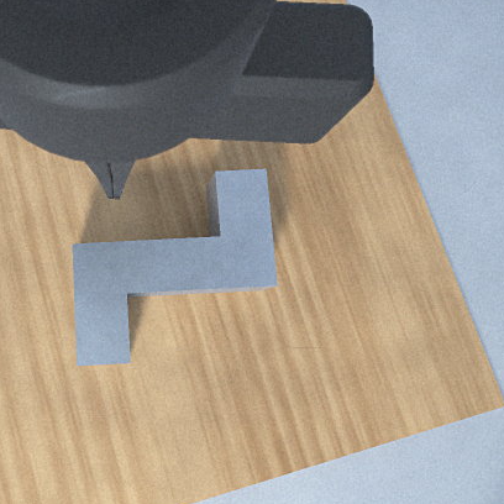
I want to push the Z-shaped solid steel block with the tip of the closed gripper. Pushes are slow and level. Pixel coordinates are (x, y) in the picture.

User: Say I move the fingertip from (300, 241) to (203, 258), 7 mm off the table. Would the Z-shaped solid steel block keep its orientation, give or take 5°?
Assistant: Yes

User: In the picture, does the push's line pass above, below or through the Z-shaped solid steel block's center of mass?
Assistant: Through it
